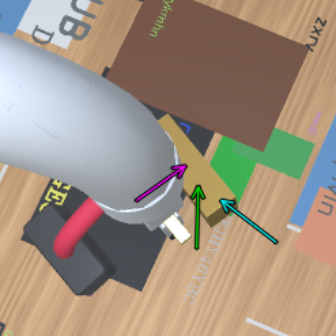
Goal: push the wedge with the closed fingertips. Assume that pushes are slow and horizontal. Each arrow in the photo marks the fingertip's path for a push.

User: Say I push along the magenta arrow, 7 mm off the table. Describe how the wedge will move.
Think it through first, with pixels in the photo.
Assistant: The push goes from (136, 200) to (184, 166).
In the photo, it goes mostly right.
The center of mass is at (198, 180).
The push's line passes above the center of mass.
Pushing right, above the center of mass, turns it clockwise.
Answer: It slides, and turns clockwise by about 25° (seen from above).
